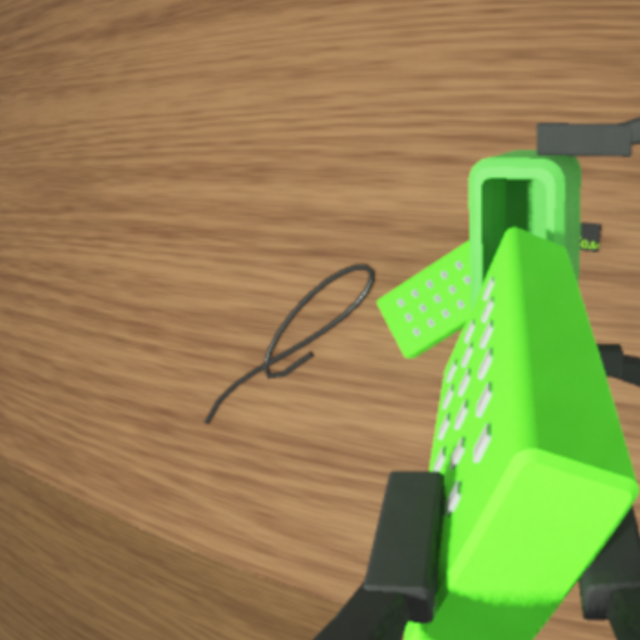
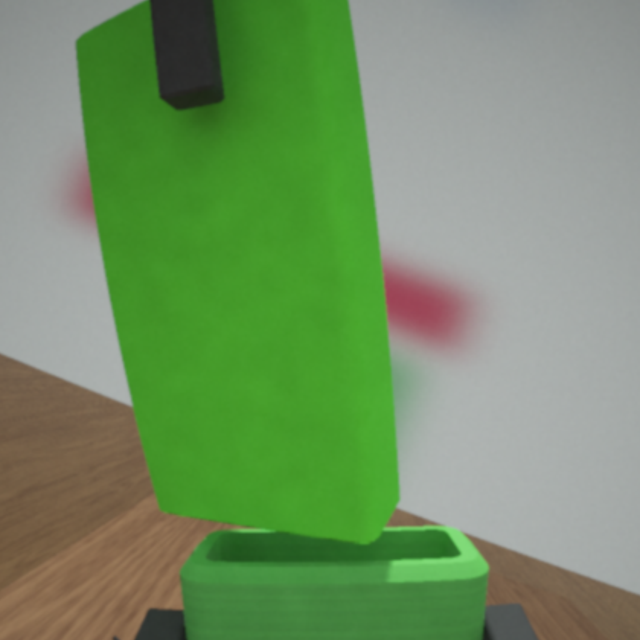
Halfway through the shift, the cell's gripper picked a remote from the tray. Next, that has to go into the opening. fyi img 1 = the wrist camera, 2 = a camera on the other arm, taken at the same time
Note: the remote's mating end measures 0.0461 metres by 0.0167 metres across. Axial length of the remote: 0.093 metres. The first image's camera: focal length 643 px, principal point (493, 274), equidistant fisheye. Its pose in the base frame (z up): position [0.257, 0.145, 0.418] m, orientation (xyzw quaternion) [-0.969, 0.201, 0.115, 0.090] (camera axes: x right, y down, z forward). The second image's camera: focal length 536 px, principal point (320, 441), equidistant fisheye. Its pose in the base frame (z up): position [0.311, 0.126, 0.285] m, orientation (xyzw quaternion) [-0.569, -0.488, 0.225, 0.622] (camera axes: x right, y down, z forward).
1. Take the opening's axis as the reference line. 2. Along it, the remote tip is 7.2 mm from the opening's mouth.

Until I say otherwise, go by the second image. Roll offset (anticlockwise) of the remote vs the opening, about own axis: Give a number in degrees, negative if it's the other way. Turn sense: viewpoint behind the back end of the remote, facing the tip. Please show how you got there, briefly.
Across its tip, its midline runs from (184, 496) to (384, 522)
Matched to the opening, that would run from (165, 518) to (389, 496)
So it's rolled about 24° clockwise
Final answer: -24
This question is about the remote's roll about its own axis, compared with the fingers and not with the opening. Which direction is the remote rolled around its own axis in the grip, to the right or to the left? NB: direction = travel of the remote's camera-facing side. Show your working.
Across its tip, its midline runs from (184, 496) to (384, 522)
Square in the fingers, that would run from (165, 518) to (389, 496)
So it's rolled about 24° to the left
Final answer: Left
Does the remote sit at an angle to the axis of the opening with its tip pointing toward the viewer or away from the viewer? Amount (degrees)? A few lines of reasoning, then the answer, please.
If it were straight, the remote would be seen about 75° from end-on
It's seen about 61° from end-on
Its back end leans 75 - 61 = 14° toward the viewer, so its tip points away from the viewer
Final answer: Away, 14 degrees
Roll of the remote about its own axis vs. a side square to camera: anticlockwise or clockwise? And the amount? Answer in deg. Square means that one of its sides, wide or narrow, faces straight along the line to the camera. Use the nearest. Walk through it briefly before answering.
Across its tip, its midline runs from (184, 496) to (384, 522)
Square to the camera, that would run from (161, 527) to (385, 487)
So it's rolled about 33° clockwise
Final answer: Clockwise, 33 degrees
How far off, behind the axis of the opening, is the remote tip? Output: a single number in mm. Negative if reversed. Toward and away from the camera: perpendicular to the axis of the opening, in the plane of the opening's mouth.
+1.4
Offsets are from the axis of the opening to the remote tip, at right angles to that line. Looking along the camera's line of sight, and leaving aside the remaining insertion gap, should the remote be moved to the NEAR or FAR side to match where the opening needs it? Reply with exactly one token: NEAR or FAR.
NEAR
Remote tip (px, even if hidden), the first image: (504, 314)
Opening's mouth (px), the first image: (513, 266)
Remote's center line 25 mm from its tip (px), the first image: (504, 359)
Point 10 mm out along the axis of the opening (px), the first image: (504, 275)
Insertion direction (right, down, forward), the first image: [0.26, -0.25, 0.93]
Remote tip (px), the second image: (273, 508)
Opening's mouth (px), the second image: (333, 545)
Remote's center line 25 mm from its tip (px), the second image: (252, 382)
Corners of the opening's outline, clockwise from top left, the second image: (221, 531), (445, 528), (464, 557), (202, 561)
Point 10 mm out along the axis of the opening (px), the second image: (332, 494)
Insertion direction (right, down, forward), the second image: [0.02, 0.99, 0.15]
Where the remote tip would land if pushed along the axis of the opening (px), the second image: (275, 544)
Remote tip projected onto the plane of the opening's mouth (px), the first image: (510, 306)
